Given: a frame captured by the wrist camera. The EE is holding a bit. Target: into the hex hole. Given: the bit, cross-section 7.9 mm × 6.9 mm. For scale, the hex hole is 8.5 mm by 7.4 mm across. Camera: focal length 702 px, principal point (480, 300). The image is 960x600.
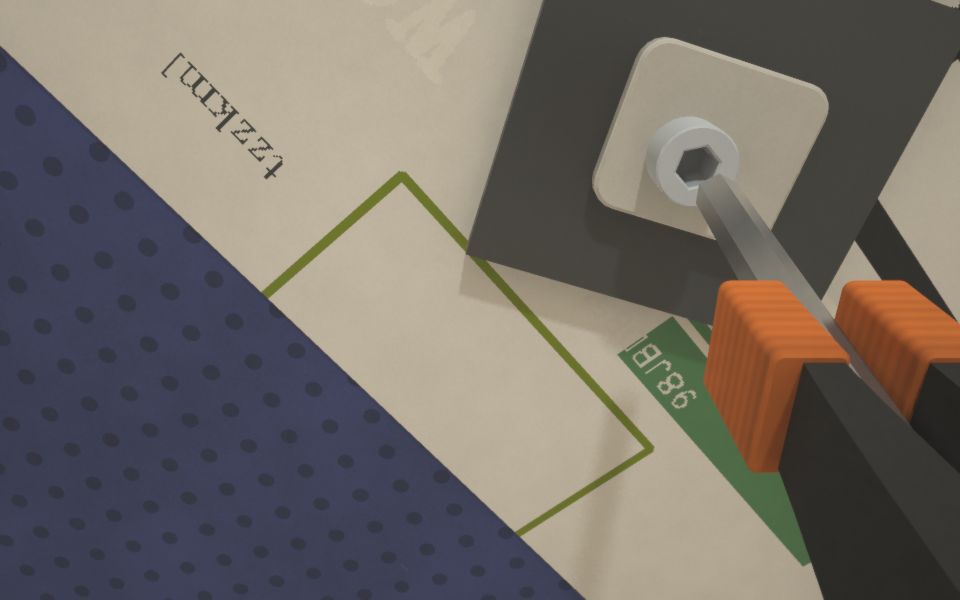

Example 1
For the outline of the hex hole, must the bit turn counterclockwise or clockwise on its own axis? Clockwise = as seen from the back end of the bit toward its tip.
clockwise
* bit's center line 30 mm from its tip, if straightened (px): (774, 246)
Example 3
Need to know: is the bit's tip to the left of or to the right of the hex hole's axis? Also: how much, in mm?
right, 1.2 mm
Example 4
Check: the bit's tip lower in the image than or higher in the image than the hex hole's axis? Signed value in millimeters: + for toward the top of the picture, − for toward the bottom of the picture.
-2.5
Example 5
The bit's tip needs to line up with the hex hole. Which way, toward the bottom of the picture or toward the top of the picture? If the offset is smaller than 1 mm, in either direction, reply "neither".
up
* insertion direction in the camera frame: [0.02, -0.41, 0.91]
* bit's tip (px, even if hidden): (715, 192)
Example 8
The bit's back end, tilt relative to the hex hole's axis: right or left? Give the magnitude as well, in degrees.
0 degrees
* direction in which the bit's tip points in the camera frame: [0.03, -0.53, 0.85]
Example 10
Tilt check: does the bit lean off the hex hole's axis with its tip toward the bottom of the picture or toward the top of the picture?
up
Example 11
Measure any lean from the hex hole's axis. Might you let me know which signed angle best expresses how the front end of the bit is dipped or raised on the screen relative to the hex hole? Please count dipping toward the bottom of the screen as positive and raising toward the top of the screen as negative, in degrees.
-8°
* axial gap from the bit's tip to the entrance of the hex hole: 9.0 mm
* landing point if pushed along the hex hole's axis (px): (702, 180)
